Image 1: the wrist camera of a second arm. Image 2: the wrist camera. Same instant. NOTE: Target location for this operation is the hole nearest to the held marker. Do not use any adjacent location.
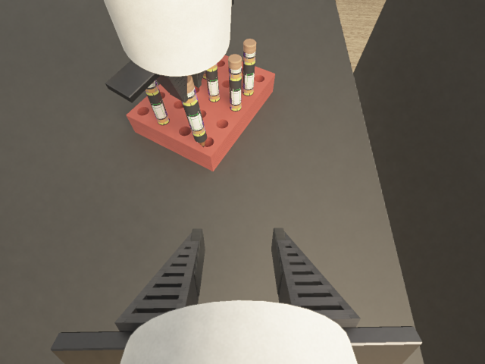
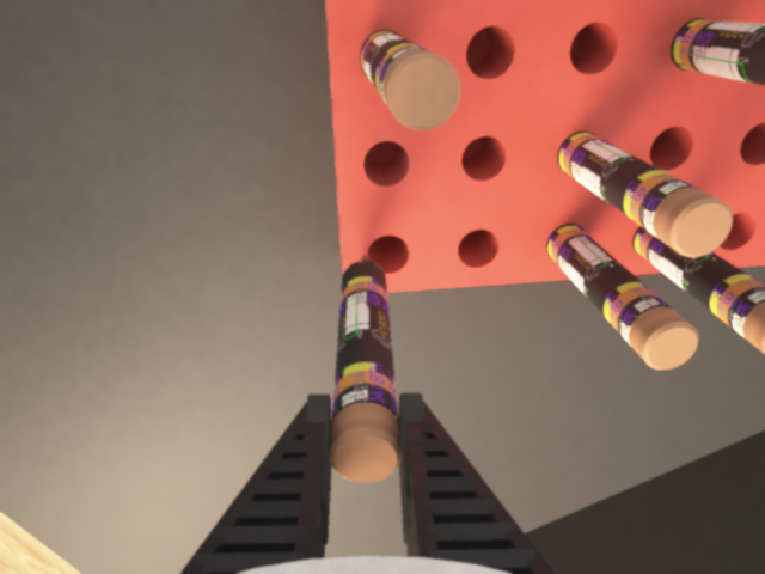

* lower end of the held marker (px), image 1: (203, 146)
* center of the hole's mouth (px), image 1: (207, 141)
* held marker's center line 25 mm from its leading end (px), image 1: (200, 135)
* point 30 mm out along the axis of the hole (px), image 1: (204, 126)
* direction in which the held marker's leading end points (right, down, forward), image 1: [0.03, 0.44, 0.90]
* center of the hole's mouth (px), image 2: (388, 254)
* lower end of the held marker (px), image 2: (364, 256)
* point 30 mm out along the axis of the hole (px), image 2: (398, 289)
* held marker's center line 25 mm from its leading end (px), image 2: (364, 285)
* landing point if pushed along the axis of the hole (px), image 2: (364, 256)
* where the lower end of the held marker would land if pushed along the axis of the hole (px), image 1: (203, 146)

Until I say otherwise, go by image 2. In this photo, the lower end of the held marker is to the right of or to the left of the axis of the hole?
left

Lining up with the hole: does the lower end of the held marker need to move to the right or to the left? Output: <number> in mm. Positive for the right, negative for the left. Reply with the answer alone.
9.6
